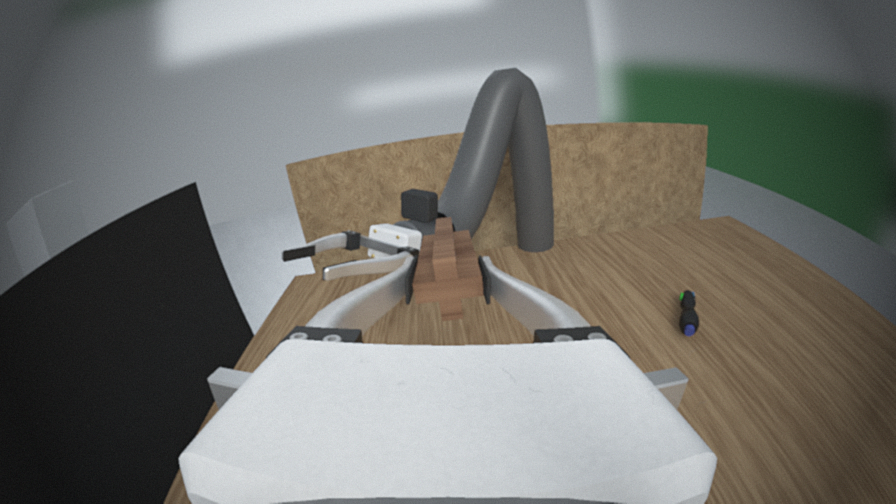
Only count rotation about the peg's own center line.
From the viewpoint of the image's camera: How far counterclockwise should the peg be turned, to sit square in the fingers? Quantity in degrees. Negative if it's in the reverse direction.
-7

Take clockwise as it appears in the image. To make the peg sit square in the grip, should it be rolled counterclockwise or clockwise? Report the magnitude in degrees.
7 degrees clockwise

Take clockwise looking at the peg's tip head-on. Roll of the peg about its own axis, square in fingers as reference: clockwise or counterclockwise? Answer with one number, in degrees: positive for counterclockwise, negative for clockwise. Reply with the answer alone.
-7

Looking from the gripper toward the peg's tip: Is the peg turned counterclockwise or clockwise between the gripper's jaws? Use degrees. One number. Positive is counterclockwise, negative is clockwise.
+7
